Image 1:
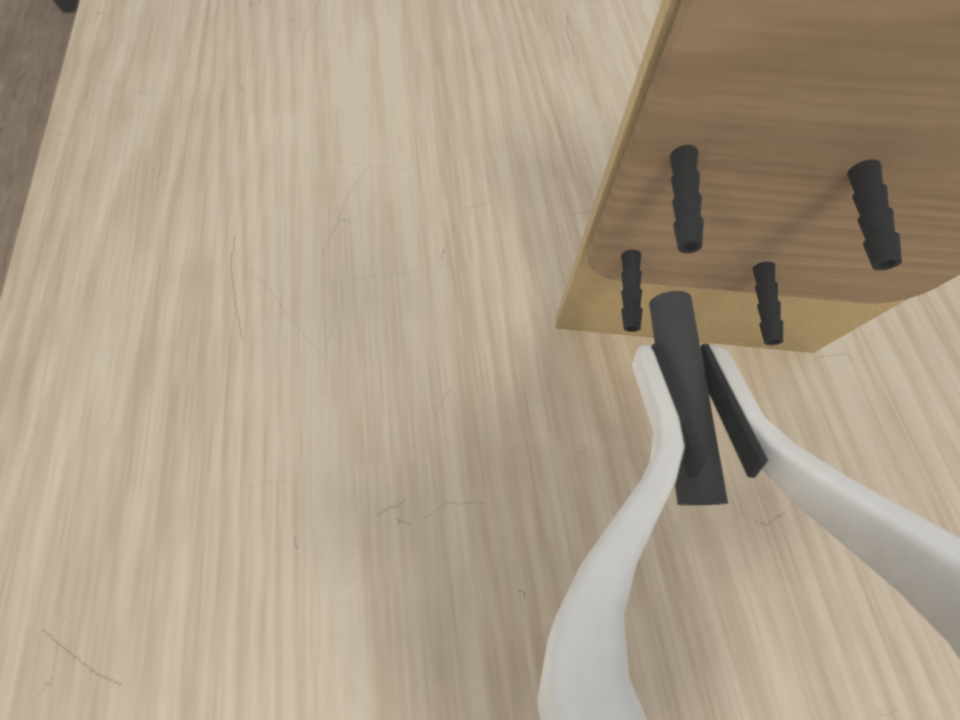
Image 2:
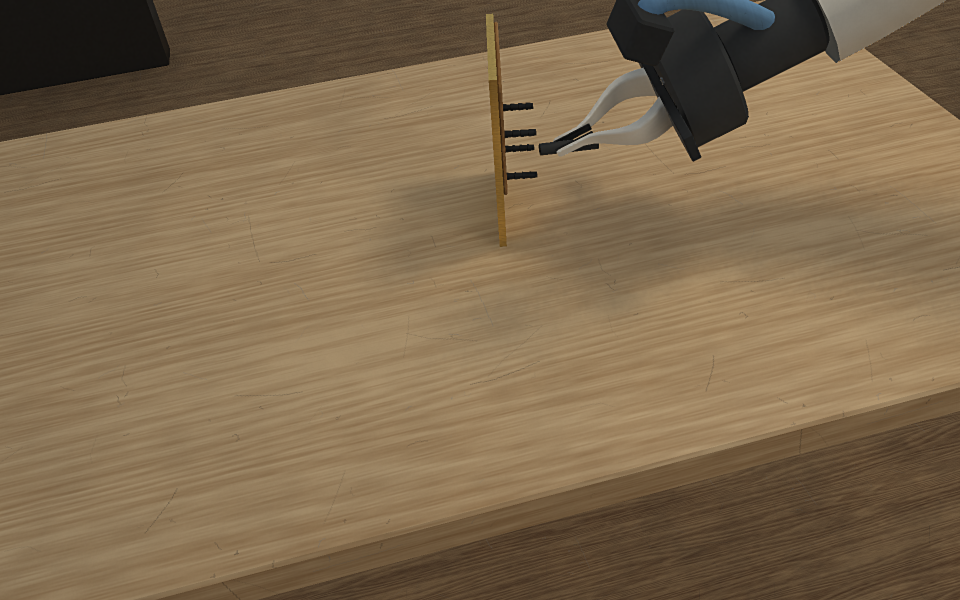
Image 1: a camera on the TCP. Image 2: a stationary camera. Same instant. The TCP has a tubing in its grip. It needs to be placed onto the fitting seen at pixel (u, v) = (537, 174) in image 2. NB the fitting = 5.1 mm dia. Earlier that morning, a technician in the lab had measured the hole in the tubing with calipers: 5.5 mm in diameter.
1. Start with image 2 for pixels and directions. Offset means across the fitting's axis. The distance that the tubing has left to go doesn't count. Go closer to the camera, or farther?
Farther.

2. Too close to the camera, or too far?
Too close.

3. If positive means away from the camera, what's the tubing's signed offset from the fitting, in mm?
-9.0 mm

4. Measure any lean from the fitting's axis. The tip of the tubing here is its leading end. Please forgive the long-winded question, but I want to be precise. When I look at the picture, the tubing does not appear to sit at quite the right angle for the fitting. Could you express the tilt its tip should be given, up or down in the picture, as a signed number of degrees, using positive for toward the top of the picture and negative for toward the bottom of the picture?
+3°

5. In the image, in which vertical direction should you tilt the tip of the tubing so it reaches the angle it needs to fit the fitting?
Up

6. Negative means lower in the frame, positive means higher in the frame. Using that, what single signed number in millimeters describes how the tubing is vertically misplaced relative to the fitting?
+16.7 mm

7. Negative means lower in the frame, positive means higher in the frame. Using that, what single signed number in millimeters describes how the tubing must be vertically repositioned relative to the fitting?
-16.7 mm

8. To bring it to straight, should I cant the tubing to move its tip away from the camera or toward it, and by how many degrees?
Tip away from the camera, 5°

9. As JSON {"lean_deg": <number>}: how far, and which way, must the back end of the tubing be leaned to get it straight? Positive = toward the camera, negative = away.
{"lean_deg": 5}

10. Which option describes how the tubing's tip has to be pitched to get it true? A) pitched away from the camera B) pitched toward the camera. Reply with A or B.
A
